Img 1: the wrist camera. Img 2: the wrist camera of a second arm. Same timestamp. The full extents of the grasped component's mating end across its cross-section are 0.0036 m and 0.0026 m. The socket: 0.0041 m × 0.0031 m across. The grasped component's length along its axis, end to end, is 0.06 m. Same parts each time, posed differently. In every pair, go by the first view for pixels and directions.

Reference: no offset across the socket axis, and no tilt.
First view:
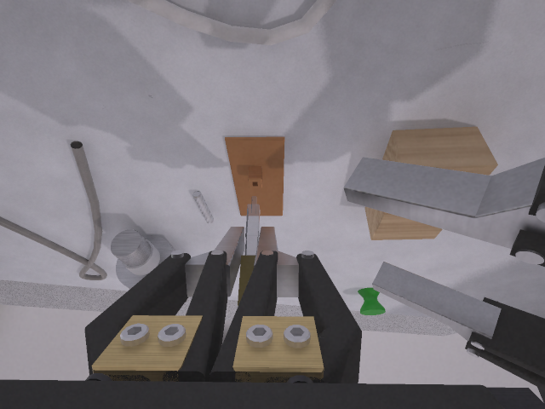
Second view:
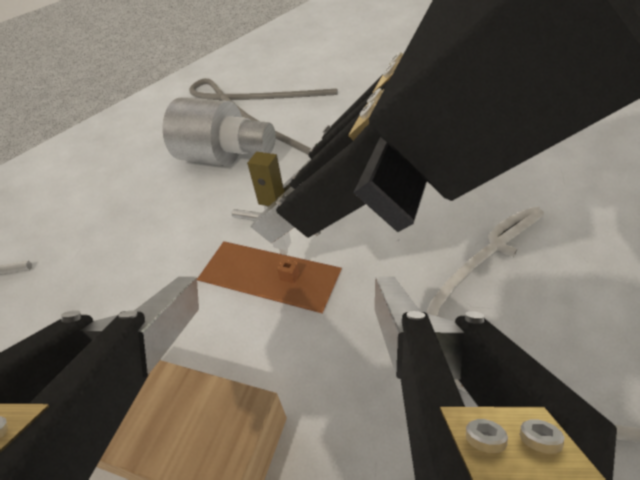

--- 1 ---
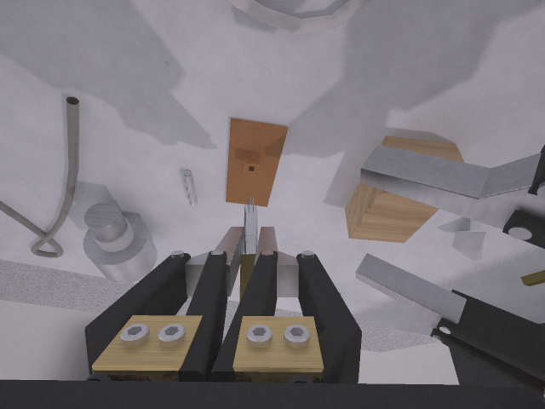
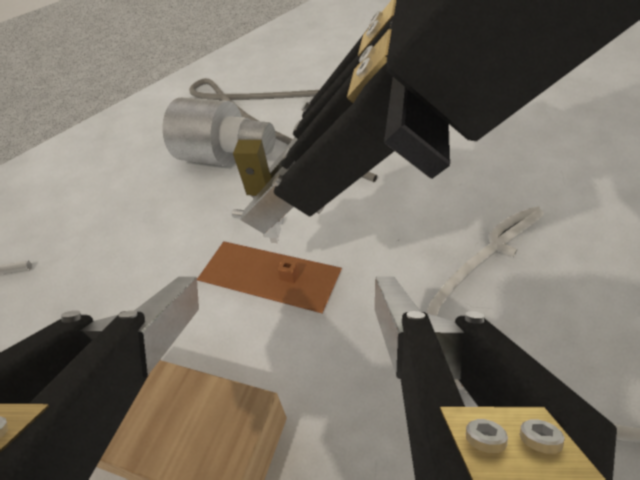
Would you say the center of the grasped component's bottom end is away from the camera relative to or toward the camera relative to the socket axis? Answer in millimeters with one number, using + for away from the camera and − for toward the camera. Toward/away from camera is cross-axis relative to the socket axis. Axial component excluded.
3.1

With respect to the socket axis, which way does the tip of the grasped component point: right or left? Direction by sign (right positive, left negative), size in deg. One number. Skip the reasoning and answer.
-4

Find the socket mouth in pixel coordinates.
(251, 168)

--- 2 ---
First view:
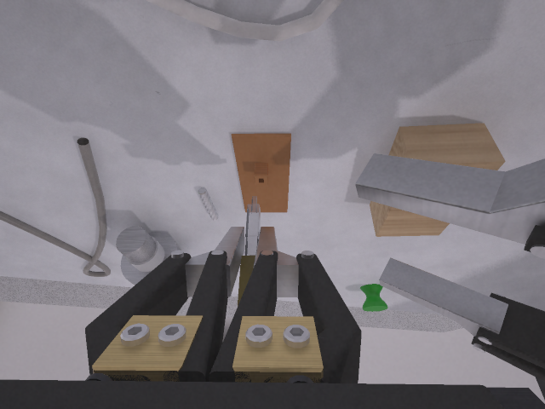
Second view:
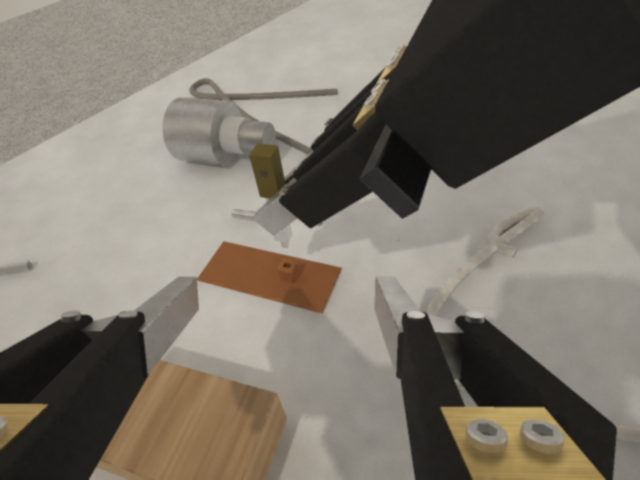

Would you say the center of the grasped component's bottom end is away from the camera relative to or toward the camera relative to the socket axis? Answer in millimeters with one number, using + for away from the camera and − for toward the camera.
0.7

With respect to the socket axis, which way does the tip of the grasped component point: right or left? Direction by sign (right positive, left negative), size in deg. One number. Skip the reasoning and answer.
0

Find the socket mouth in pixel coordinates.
(261, 180)

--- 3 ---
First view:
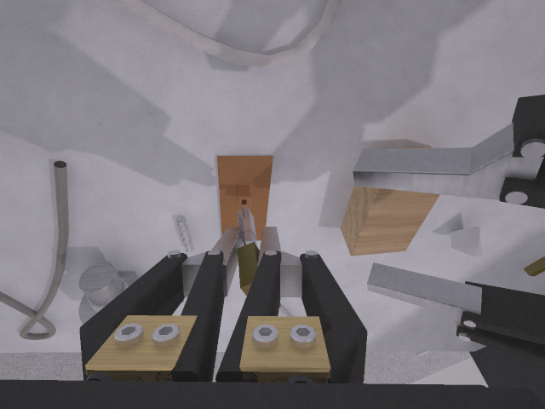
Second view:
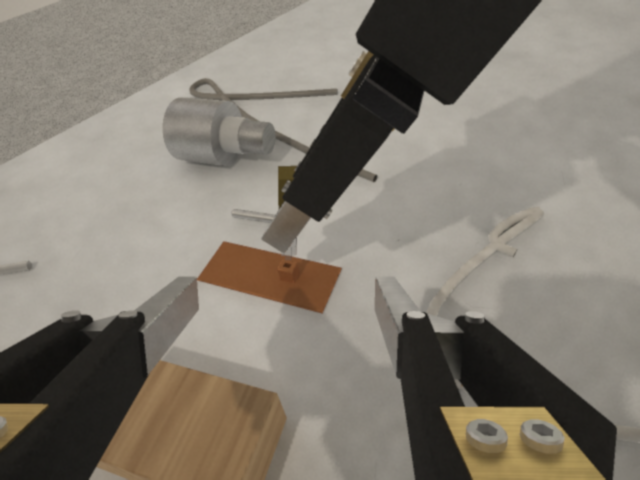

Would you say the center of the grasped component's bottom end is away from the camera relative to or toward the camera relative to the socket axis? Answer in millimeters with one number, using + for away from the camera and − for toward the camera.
-1.6

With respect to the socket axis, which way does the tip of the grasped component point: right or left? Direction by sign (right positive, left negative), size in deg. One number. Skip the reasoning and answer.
-1

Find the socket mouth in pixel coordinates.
(244, 202)

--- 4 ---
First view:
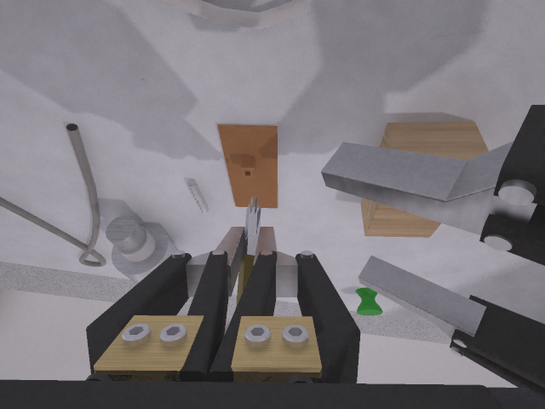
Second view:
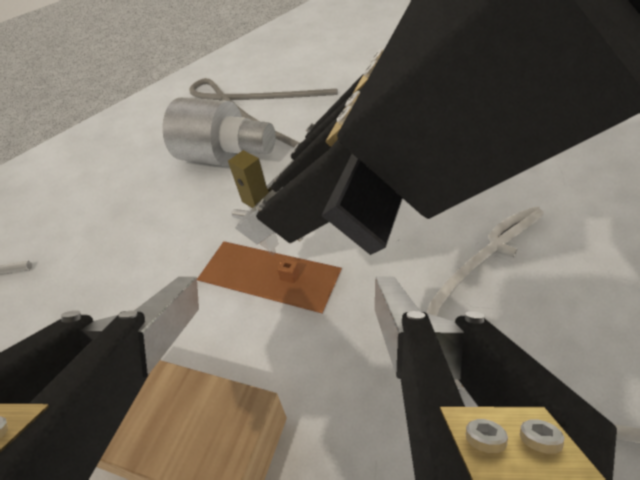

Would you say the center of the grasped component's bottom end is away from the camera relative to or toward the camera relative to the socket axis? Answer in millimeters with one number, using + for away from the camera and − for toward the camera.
3.3

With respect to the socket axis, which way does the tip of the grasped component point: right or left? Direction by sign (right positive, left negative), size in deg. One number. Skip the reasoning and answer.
-3

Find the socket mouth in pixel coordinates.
(247, 173)

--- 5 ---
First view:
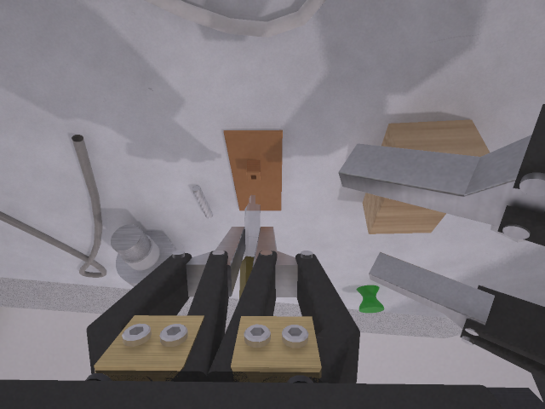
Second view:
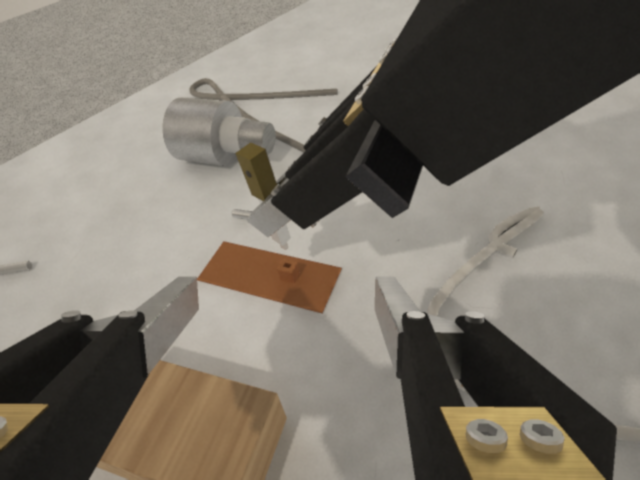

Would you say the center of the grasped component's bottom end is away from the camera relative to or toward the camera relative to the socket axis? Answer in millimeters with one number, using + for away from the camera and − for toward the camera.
-1.2

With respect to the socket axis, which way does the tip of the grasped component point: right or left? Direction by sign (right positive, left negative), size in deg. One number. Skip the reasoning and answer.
-2

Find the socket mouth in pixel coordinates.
(253, 177)
